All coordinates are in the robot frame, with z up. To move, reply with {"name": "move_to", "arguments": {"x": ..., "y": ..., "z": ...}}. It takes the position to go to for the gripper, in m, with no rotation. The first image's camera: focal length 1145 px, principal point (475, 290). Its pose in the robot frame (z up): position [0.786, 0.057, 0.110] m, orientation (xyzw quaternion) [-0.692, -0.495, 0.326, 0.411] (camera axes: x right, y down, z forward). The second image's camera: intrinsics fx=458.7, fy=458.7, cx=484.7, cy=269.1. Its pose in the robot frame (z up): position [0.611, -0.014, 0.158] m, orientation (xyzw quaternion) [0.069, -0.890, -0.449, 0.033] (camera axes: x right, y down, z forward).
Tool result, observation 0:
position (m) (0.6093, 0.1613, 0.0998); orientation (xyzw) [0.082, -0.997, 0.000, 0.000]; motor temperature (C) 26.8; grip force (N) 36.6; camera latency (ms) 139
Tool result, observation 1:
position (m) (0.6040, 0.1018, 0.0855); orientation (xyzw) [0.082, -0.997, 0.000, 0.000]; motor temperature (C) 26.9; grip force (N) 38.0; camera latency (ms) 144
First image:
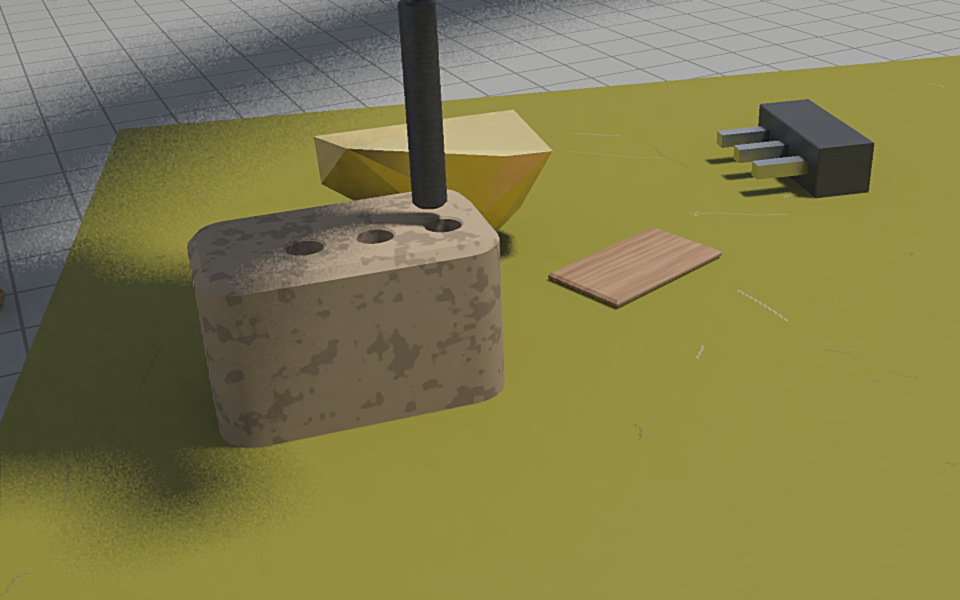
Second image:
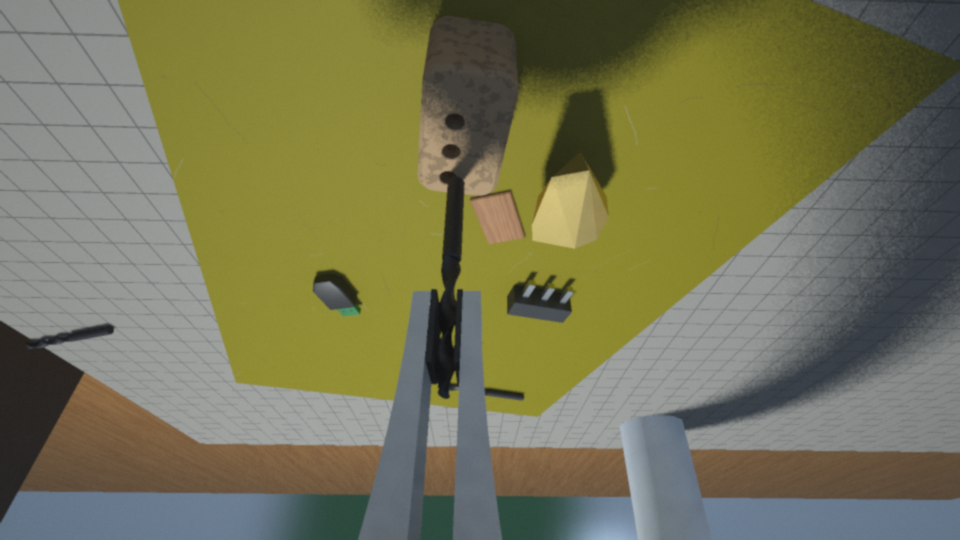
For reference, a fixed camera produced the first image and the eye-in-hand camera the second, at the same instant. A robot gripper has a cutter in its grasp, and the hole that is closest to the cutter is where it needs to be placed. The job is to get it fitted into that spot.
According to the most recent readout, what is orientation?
[0.082, -0.997, 0.000, 0.000]
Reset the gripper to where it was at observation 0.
{"name": "move_to", "arguments": {"x": 0.6093, "y": 0.1613, "z": 0.0998}}
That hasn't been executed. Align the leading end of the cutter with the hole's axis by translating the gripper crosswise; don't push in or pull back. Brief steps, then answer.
Now at (0.6040, 0.1018, 0.0855)
Move by (0.0030, 0.0013, 0.0000)
x: 0.6040 + 0.0030 = 0.6070
y: 0.1018 + 0.0013 = 0.1031
z: 0.0855 + 0.0000 = 0.0855
Answer: {"name": "move_to", "arguments": {"x": 0.6070, "y": 0.1031, "z": 0.0855}}
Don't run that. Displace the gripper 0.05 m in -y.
{"name": "move_to", "arguments": {"x": 0.6040, "y": 0.0518, "z": 0.0855}}
